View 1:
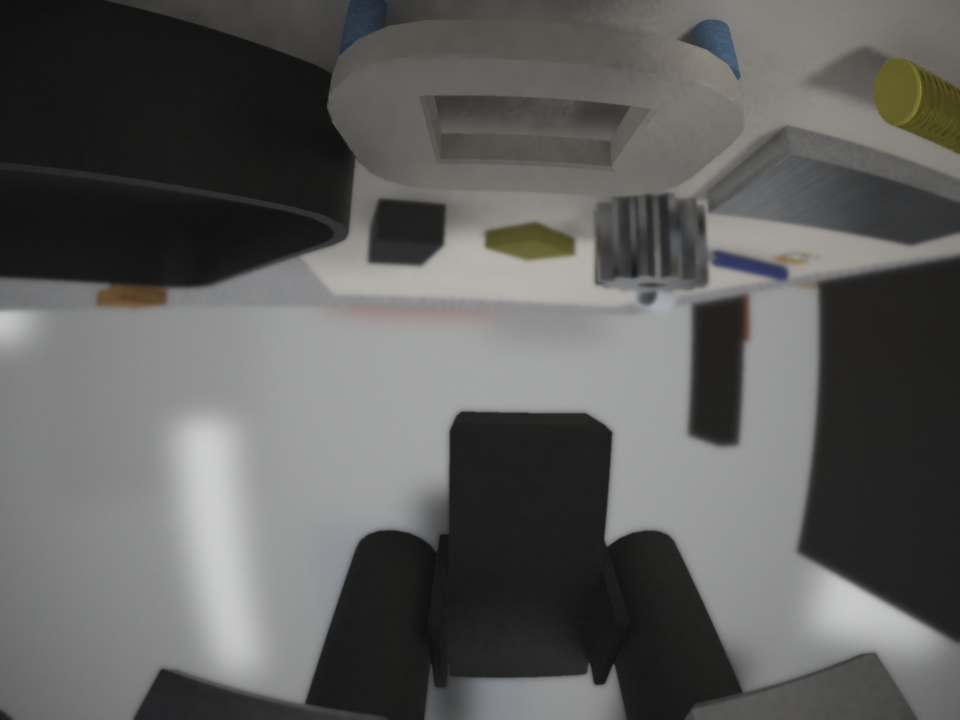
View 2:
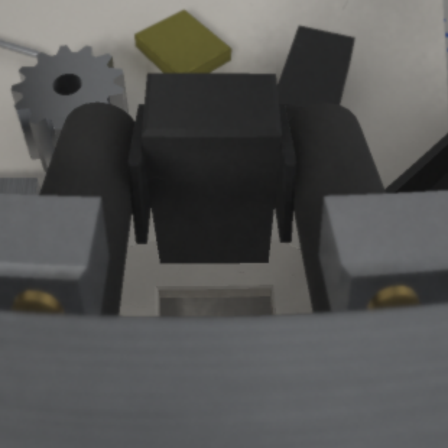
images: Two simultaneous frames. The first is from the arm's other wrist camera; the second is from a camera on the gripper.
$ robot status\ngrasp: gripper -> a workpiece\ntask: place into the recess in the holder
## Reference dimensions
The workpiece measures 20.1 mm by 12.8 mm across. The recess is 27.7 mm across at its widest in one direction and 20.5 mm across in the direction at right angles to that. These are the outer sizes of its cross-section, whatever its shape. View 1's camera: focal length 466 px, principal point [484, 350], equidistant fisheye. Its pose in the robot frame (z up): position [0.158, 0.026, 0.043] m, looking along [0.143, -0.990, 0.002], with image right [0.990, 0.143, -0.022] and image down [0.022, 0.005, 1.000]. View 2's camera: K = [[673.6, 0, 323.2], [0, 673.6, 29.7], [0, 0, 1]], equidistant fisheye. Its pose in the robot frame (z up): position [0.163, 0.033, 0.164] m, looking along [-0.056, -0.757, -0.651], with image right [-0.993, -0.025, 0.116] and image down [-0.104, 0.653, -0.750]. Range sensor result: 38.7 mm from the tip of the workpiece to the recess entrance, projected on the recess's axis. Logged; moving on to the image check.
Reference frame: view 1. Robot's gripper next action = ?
It's lined up and straight, so slide it straight in.
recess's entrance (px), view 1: [533, 136]
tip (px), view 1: [527, 417]
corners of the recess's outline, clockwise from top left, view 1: [424, 98], [652, 111], [611, 169], [440, 162]
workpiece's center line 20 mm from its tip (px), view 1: [522, 554]
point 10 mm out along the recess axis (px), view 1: [533, 202]
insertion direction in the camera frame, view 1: [0.02, -1.00, 0.00]
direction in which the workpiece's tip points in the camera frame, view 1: [0.02, -1.00, 0.00]
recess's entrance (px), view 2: [216, 325]
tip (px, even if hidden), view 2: [213, 236]
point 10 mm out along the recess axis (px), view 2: [215, 308]
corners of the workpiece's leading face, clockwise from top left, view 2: [166, 212], [259, 212], [263, 261], [164, 262]
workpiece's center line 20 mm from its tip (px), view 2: [212, 175]
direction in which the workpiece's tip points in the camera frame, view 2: [-0.12, 0.75, 0.65]
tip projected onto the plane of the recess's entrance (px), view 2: [216, 318]
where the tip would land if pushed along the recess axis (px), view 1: [531, 141]
